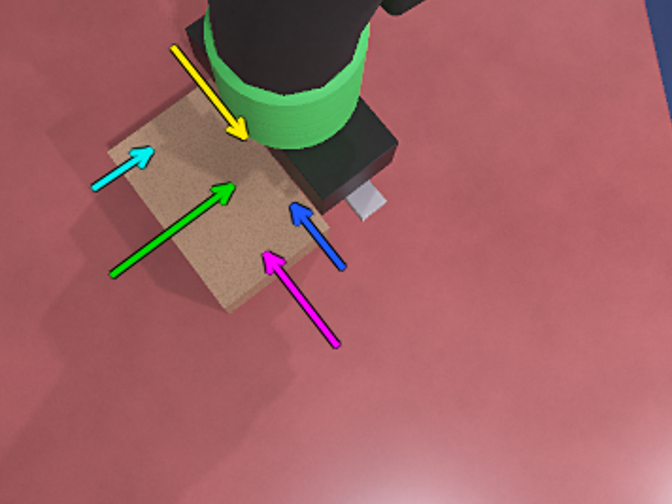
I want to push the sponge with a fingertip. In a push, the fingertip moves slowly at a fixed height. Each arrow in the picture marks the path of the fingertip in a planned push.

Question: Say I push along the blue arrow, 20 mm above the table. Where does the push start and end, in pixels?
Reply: From (342, 267) to (293, 206)

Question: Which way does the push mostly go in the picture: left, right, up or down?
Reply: up

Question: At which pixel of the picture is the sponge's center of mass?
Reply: (219, 195)

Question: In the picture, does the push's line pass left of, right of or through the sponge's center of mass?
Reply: Right of it

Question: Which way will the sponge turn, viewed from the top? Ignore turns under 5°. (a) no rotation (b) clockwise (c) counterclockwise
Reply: c
